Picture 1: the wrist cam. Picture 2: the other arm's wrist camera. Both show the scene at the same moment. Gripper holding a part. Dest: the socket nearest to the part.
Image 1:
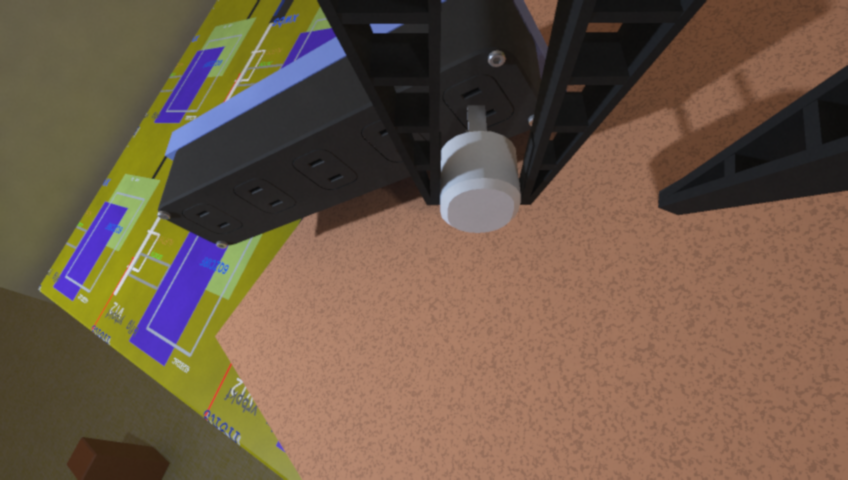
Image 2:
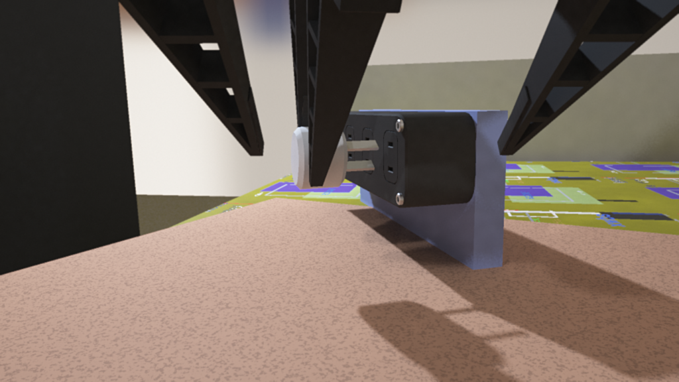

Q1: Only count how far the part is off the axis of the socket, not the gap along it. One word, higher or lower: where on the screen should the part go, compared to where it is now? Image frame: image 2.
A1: lower
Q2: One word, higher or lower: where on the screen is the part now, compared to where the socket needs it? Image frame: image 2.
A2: higher
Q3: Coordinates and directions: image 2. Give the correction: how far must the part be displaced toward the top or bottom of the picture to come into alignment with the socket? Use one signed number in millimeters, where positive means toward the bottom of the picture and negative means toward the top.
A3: +1.3 mm
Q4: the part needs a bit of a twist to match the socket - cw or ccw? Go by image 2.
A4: ccw
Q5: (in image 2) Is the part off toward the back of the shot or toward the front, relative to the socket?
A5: Toward the back
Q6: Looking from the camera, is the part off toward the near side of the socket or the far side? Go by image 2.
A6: Far side
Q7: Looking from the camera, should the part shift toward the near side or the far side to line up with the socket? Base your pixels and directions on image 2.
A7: Near side
